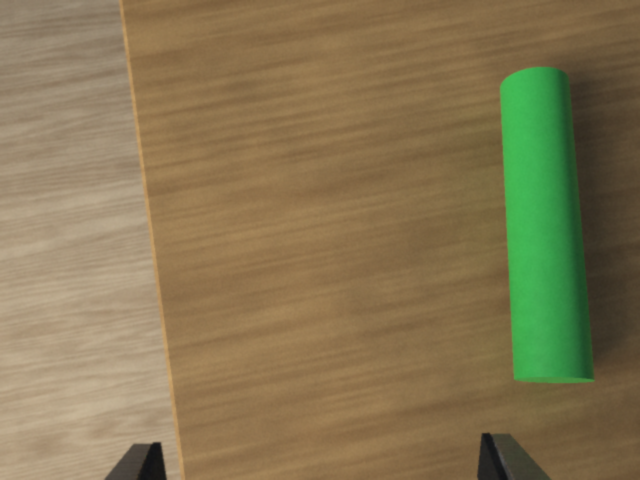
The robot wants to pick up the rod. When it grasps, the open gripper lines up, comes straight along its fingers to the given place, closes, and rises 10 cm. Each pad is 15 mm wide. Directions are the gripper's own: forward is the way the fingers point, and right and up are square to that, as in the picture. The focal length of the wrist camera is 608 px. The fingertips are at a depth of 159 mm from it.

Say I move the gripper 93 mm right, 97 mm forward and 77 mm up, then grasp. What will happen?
The fingers miss it, and close on air.

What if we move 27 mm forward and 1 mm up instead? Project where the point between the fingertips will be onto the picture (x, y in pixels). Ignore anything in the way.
[320, 393]

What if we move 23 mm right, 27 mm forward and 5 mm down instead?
[394, 403]

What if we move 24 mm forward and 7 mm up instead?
[320, 380]
